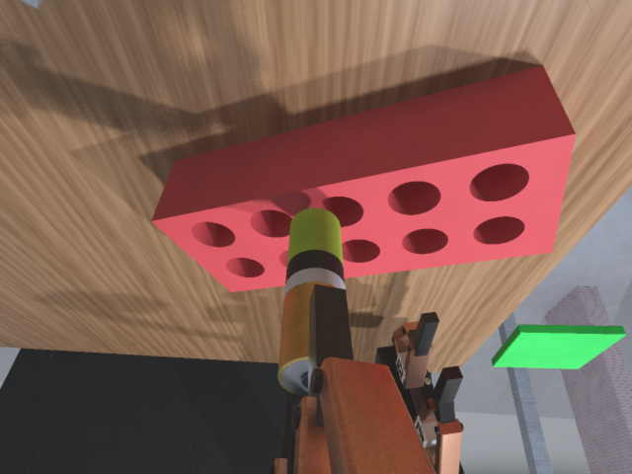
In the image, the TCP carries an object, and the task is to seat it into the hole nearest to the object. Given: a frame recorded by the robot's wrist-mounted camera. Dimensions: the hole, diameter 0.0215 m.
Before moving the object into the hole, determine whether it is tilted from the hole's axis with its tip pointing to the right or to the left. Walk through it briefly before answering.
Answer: Tip at [315, 227]
30 mm back along its center line: [315, 278]
If it were straight, that would be at [310, 291]
The difference has a component of 4.6 px to the right
At about 2.72 px/mm, that's 4.6 / 2.72 = 1.7 mm
Its back end leans asin(1.7 / 30) = 3° that way, so its tip points to the left
Answer: left

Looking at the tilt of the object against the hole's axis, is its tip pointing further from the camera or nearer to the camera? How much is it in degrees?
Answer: further, 16°

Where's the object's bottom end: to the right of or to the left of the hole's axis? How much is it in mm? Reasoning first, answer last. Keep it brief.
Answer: Tip at [315, 227], hole at [339, 212]
Gap along the axis ≈ 10.9 mm
Pushed straight in, it lands at [316, 207]
Its miss has a component of 22.6 px to the left
Scale that way ≈ 2.29 px/mm
Offset = 22.6 / 2.29 = 9.9 mm
Answer: left, 9.9 mm

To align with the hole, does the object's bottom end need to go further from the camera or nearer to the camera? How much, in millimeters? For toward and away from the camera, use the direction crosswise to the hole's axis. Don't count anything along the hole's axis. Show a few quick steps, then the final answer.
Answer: Tip at [315, 227], hole at [339, 212]
Gap along the axis ≈ 10.9 mm
Pushed straight in, it lands at [316, 207]
Its miss has a component of 3.4 px nearer to the camera
Scale that way ≈ 1.45 px/mm
Offset = 3.4 / 1.45 = 2.3 mm
Answer: further, 2.3 mm
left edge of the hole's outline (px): [314, 211]
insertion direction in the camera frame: [0.06, -0.82, 0.58]
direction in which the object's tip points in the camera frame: [0.00, -0.62, 0.78]
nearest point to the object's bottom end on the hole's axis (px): [338, 232]
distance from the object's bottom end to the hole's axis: 10.2 mm
